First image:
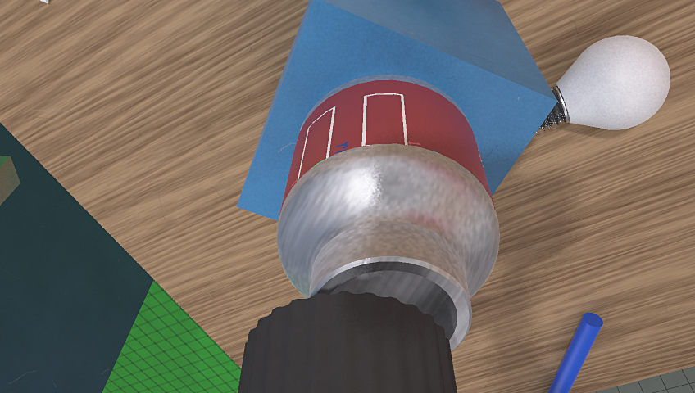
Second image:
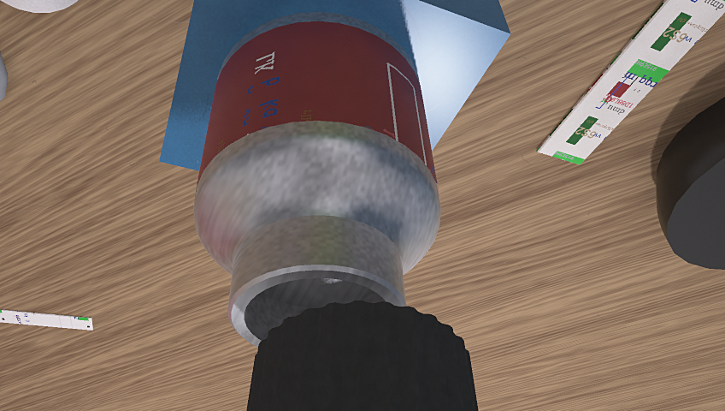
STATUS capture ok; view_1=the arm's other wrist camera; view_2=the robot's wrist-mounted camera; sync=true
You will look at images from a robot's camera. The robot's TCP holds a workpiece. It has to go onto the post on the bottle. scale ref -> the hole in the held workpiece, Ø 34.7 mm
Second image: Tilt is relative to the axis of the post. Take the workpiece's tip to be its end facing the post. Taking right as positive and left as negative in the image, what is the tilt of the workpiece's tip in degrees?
3°

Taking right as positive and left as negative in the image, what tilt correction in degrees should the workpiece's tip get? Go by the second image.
-3°

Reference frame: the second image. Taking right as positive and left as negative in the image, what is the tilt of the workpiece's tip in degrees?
3°

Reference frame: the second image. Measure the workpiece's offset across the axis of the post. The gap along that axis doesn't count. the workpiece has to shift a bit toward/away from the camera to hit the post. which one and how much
toward, 0.7 mm

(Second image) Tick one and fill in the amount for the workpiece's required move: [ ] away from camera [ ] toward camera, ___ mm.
Toward camera, 0.7 mm

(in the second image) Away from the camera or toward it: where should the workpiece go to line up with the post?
Toward it

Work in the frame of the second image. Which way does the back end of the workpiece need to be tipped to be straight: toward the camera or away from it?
The back end needs to be tipped away from the camera.

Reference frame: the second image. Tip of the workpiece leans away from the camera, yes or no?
Yes

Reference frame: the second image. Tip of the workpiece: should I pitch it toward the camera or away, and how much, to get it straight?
Toward, 7°

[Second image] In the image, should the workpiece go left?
Yes

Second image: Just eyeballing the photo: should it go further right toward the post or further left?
It should go further left.
